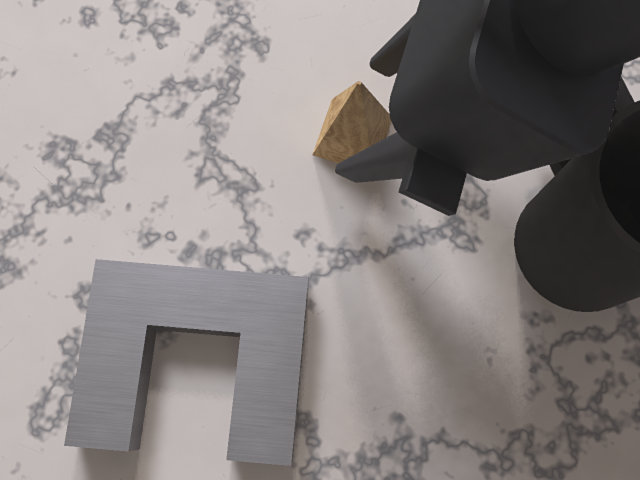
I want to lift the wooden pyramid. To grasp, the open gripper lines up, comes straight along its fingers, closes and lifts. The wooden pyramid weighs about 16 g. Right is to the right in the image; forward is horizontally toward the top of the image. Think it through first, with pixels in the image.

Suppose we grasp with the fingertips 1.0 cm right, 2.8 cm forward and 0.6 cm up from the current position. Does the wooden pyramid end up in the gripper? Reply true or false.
Open fingertips: (368, 111) and (397, 18)
Their height above the table: 3.2 cm
Way in: a finger hits the wooden pyramid at (366, 101).
Answer: false
